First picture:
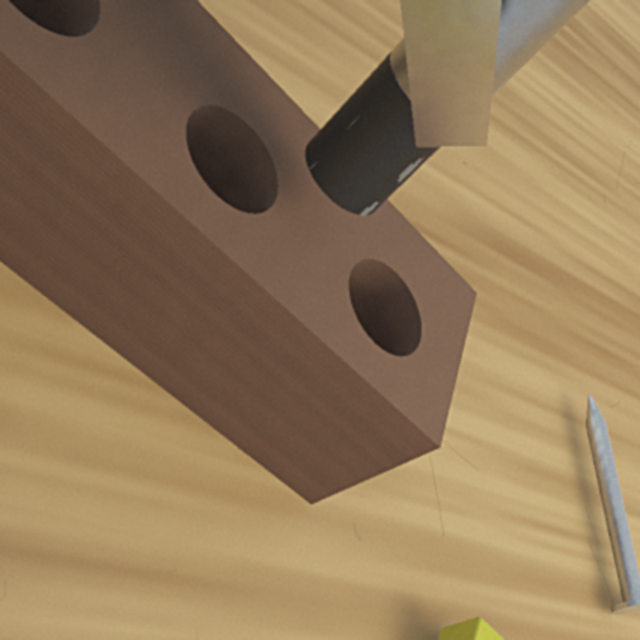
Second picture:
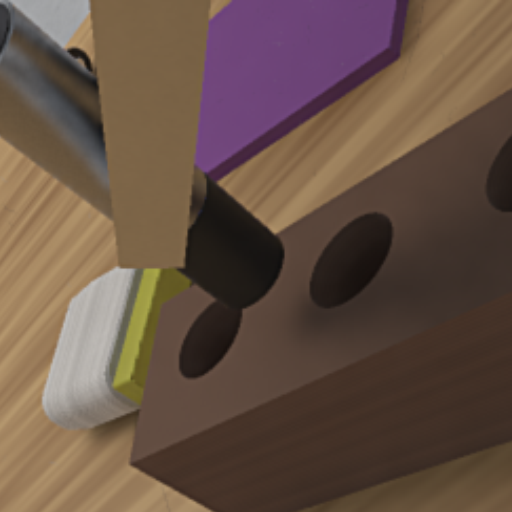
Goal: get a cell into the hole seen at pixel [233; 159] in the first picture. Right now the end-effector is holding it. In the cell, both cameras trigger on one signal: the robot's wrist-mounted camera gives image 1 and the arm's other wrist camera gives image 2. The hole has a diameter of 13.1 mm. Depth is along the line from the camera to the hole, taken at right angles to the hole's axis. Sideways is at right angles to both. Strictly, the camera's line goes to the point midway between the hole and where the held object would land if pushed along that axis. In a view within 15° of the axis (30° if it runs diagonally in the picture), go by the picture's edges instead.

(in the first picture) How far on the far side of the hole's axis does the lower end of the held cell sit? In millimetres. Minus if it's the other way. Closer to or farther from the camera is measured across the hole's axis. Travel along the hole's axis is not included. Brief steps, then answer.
The first picture: tip at [340, 179], hole at [233, 159]
The second picture: tip at [252, 272], hole at [349, 260]
Let g be the gap along the axis, d the offset away from the first picture's camera, and s the offset downward in the first picture
s ≈ 8.4 mm
In the first picture it looks 8.5 mm out along the axis: 0.79 g + 0.61 d - 0.02 s = 8.5
In the second picture it looks 8.7 mm out along the axis: 0.84 g - 0.28 d + 0.46 s = 8.7
Solving: g = 7.3 mm, d = 4.7 mm
Answer: 4.7
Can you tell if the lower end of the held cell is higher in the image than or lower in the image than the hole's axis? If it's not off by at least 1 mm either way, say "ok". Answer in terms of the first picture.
Lower
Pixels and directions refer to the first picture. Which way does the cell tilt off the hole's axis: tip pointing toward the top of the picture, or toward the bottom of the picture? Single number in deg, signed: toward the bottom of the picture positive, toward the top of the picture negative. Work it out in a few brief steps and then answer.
Tip at [340, 179]
20 mm back along its center line: [458, 57]
If it were straight, that would be at [473, 87]
The difference has a component of 33.4 px toward the top of the picture
At about 10.22 px/mm, that's 33.4 / 10.22 = 3.3 mm
Its rear end leans asin(3.3 / 20) = 9° that way, so its tip points toward the bottom of the picture
Answer: 9
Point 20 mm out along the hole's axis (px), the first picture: [357, 64]
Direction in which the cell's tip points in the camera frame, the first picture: [-0.66, 0.43, 0.61]
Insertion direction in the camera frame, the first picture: [-0.74, 0.28, 0.61]
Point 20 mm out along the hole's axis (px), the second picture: [235, 164]
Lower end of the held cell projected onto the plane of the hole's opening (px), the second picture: [291, 302]
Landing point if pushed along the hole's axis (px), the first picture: [297, 208]
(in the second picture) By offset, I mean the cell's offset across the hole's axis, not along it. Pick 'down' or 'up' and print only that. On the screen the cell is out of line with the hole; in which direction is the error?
down
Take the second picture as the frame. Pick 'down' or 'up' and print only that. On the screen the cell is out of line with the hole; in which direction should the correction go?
up
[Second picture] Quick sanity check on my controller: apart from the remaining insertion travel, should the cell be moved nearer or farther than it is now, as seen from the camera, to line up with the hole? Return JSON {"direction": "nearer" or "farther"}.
{"direction": "nearer"}
